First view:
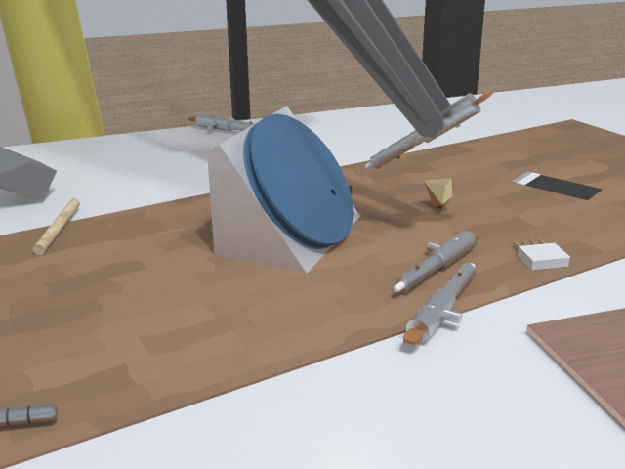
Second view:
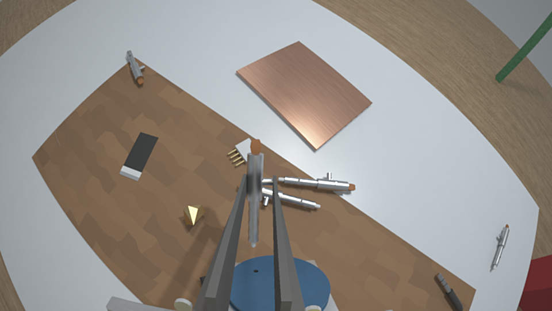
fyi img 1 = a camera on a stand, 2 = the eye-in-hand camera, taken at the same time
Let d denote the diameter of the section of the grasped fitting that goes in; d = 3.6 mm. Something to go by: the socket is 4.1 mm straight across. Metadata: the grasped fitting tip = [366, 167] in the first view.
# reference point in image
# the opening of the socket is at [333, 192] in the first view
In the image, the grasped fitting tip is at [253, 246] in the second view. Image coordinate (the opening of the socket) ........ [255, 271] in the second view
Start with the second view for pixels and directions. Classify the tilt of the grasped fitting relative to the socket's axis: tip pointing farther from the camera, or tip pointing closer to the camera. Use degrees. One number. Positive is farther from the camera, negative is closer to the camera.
0
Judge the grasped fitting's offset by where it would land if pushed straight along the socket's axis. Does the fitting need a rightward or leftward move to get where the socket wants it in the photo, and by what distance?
Rightward, 2.4 mm
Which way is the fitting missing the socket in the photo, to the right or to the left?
It's missing it to the left.
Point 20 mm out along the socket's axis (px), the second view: [256, 251]
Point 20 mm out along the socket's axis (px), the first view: [359, 176]
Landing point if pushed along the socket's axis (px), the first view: [333, 187]
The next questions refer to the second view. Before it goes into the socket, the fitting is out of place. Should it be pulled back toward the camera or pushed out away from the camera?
Pushed out
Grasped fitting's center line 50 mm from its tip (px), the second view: [254, 185]
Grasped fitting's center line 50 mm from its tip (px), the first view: [438, 124]
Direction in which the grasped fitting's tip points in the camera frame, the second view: [-0.05, 0.98, 0.18]
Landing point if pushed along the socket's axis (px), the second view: [252, 272]
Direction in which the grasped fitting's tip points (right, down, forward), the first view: [-0.73, 0.41, 0.55]
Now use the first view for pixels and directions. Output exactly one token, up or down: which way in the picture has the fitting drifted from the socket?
up
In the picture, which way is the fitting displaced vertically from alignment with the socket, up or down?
Up
